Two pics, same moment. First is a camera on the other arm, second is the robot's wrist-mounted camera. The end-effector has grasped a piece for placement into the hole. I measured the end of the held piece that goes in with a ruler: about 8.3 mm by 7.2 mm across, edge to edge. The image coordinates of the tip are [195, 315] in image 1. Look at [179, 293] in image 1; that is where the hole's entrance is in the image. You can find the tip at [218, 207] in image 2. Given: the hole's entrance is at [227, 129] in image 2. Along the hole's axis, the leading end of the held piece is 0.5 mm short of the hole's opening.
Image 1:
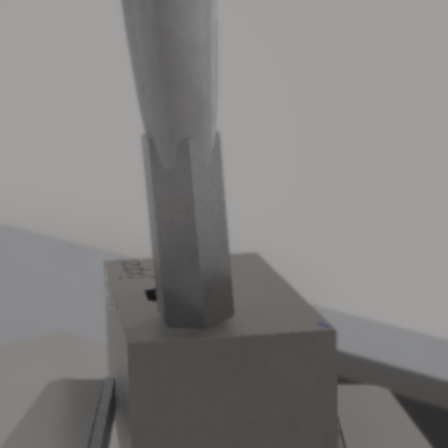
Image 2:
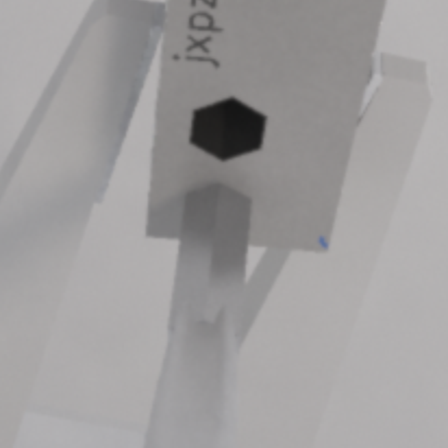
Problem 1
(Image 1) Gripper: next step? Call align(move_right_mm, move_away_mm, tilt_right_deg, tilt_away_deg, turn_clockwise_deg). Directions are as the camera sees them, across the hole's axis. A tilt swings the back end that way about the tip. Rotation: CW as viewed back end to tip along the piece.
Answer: align(-1.7, 10.6, 3, 4, 4)
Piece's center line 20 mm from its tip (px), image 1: [179, 125]
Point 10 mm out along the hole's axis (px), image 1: [176, 207]
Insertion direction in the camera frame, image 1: [0.04, 0.99, 0.11]
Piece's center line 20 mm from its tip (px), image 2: [202, 352]
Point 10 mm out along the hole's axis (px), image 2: [227, 194]
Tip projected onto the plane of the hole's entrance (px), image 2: [218, 204]
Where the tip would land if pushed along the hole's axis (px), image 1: [196, 320]
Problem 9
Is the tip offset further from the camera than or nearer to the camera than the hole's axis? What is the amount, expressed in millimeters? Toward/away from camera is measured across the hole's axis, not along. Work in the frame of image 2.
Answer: 10.7 mm further
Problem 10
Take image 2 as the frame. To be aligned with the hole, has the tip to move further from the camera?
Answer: No
